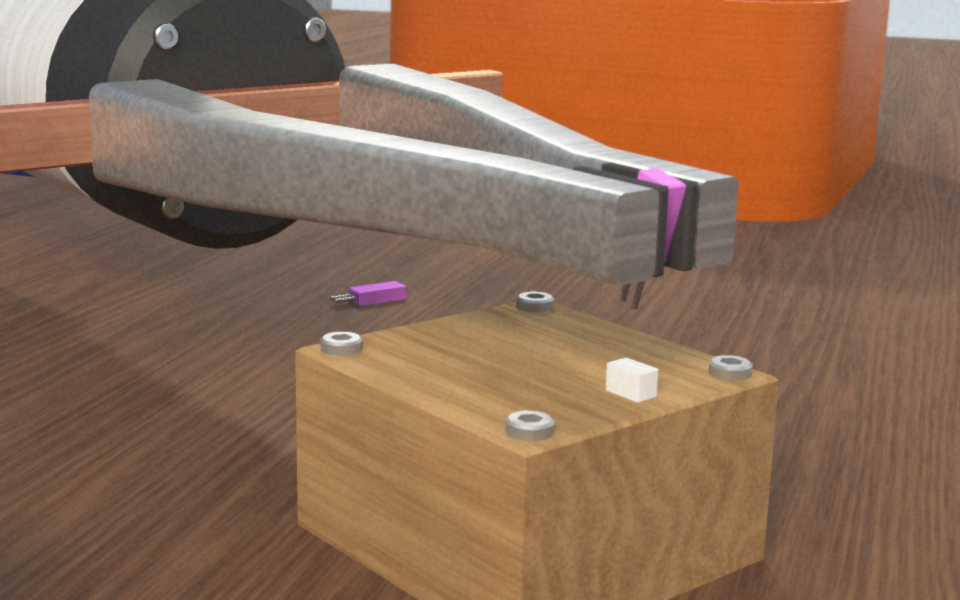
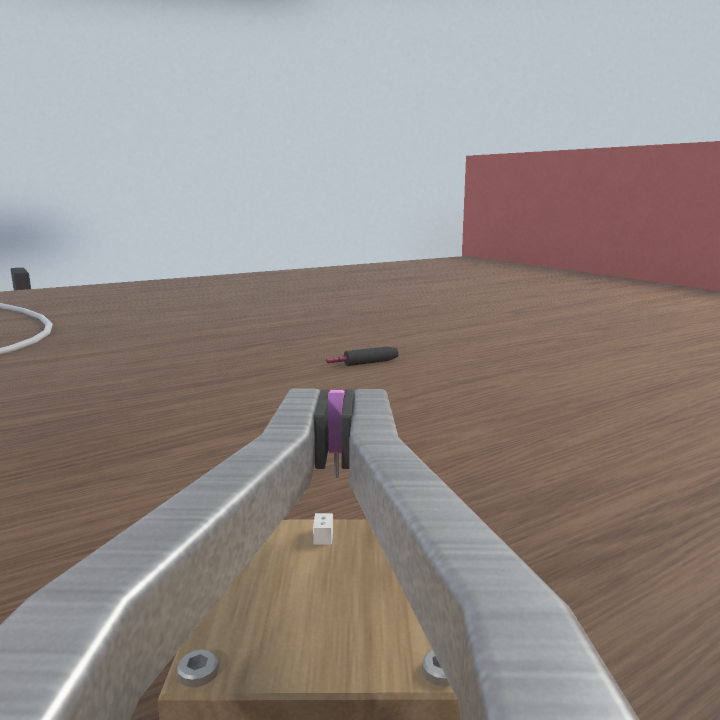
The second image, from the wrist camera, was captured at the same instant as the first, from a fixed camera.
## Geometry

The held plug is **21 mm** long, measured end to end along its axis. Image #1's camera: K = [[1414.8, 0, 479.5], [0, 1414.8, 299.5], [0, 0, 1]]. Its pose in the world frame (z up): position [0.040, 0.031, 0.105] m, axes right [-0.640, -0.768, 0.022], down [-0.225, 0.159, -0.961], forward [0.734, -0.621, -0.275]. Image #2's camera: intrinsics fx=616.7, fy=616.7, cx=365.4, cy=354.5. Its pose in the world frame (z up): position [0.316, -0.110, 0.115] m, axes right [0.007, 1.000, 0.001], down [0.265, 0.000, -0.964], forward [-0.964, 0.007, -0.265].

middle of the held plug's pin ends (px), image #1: (628, 303)
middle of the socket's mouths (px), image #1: (632, 366)
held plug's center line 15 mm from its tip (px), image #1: (653, 212)
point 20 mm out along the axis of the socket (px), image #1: (639, 238)
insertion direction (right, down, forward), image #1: [-0.02, 0.96, 0.27]
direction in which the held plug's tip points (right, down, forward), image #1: [-0.19, 0.87, 0.45]
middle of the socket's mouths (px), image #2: (323, 520)
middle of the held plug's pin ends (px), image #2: (336, 476)
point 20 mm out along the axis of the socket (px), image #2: (321, 444)
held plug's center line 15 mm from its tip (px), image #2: (336, 414)
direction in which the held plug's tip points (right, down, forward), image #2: [0.00, 1.00, 0.01]
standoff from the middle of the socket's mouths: 11 mm
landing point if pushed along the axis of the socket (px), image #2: (337, 516)
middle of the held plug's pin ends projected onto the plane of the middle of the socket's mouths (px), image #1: (624, 373)

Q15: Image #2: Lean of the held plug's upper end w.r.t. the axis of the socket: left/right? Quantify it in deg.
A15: 1° right

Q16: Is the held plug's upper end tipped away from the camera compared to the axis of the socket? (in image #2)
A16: yes

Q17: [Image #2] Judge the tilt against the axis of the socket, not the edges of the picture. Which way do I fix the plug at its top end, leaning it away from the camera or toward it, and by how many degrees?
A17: Toward the camera, 15°

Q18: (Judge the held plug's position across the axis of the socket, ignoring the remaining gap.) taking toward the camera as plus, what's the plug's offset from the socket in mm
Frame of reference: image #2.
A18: -1 mm

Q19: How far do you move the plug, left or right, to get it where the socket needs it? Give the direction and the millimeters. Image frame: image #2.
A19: 3 mm left

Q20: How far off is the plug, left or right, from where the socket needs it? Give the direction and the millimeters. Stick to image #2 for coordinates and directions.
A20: 3 mm right

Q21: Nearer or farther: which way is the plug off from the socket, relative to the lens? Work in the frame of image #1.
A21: Nearer
